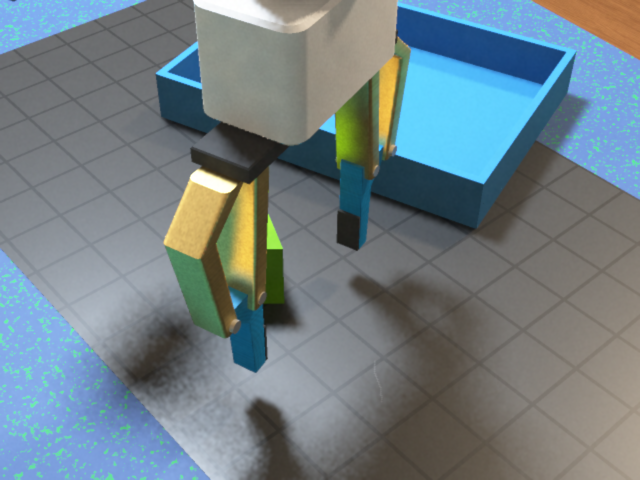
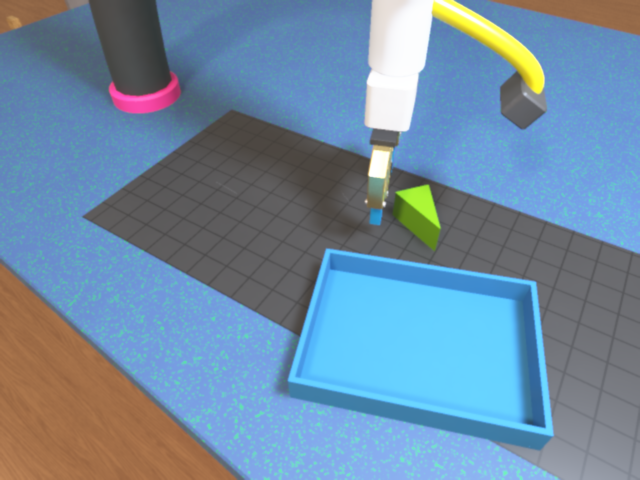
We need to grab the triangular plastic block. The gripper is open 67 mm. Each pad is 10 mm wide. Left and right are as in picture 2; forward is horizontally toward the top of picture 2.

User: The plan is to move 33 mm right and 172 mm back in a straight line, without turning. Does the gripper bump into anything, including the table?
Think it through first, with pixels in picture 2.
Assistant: Path of the gripper's tip: (381, 196) to (445, 347)
Height above the table: 17 mm to 17 mm
After 40 mm, a finger hits the triangular plastic block at (403, 190).
Answer: Yes
